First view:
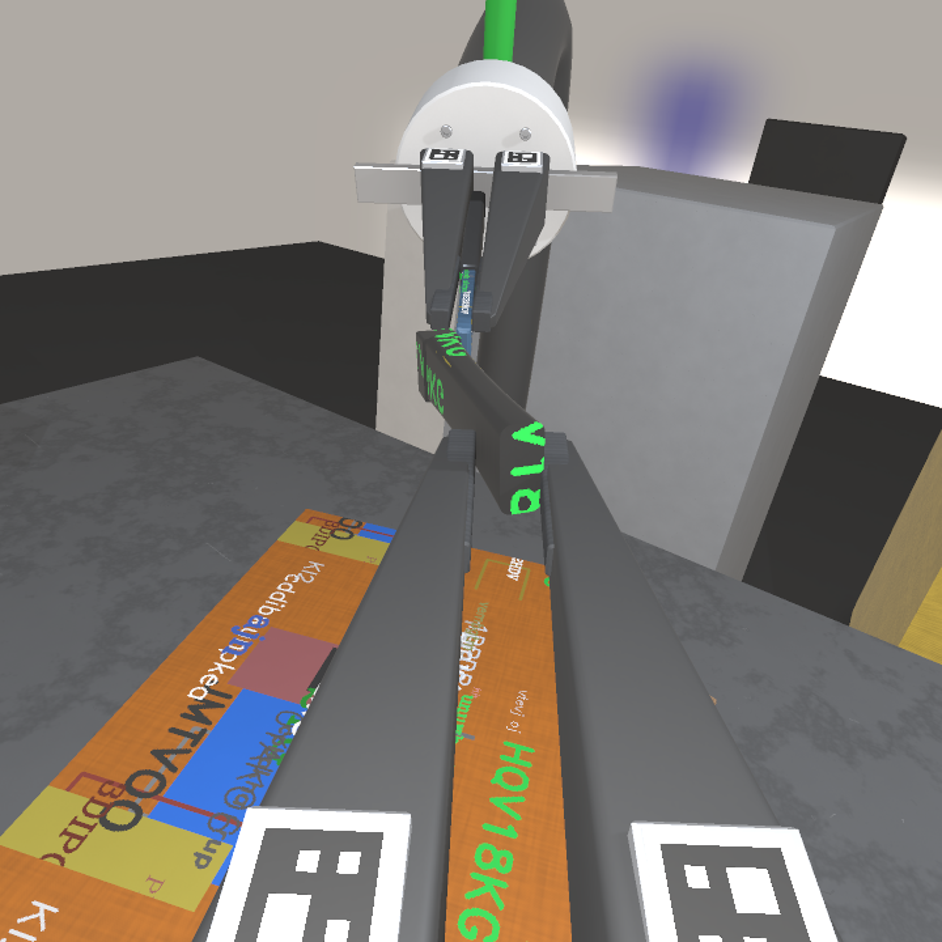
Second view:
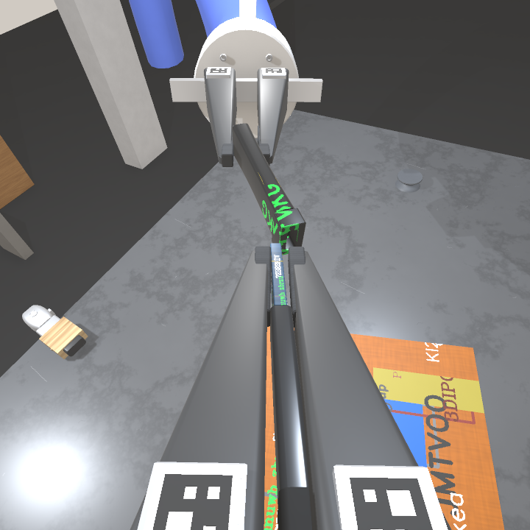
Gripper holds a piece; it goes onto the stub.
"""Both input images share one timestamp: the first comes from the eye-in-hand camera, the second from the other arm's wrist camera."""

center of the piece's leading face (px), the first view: [435, 360]
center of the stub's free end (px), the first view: [463, 346]
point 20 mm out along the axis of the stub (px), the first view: [459, 383]
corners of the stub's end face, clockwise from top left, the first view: [457, 331], [468, 331], [468, 361], [458, 361]
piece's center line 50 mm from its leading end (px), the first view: [480, 417]
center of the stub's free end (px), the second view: [275, 254]
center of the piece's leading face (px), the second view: [291, 240]
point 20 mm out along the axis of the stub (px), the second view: [273, 231]
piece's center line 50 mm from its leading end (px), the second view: [257, 172]
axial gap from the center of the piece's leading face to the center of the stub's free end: 10 mm
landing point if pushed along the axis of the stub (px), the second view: [293, 252]
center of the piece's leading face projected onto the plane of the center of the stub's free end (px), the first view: [438, 343]
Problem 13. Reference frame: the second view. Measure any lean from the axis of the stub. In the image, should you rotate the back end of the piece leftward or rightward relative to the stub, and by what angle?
Rightward, 15.5°
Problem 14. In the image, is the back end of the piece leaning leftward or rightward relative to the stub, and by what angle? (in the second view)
Leftward, 15.5°
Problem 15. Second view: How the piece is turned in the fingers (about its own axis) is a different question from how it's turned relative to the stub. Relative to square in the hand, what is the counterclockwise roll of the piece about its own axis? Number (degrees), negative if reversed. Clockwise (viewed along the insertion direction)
1.8
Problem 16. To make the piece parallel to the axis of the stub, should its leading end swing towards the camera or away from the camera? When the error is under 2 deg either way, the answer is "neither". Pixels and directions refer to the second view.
towards
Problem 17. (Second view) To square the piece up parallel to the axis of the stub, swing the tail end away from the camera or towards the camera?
away
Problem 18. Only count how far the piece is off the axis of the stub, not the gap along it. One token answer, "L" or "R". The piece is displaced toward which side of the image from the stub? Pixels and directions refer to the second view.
R
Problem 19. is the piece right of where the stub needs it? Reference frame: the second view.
yes
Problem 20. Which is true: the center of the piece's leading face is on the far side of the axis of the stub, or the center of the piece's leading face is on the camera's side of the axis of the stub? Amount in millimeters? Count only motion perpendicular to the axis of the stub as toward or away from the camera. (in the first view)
0 mm
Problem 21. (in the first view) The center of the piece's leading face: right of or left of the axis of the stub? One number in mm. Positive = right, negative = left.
-8
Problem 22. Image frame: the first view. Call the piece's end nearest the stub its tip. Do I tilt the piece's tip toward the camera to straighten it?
Yes.
